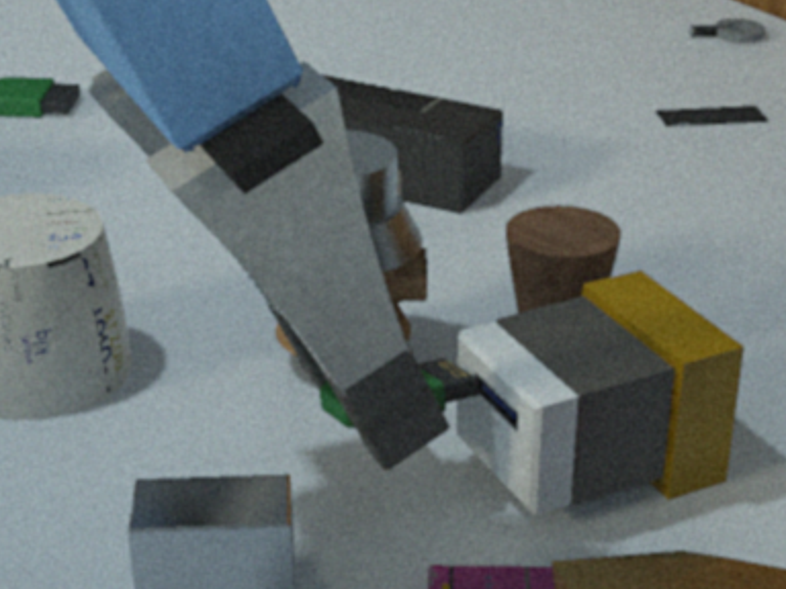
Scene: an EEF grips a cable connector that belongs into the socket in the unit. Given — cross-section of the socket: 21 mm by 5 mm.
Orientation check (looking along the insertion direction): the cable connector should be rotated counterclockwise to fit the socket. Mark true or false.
False
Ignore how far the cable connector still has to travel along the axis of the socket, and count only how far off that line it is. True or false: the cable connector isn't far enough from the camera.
False
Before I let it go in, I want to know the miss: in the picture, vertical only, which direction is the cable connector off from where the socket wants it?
Up
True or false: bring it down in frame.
True
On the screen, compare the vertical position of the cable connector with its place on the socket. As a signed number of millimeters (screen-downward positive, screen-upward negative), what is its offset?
-8.9 mm
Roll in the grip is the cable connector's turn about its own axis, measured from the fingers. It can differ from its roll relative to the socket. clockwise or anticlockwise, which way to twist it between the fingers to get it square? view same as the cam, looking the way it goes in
clockwise
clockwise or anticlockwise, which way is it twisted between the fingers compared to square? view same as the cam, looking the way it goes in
anticlockwise
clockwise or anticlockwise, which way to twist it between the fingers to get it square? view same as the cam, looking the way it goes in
clockwise
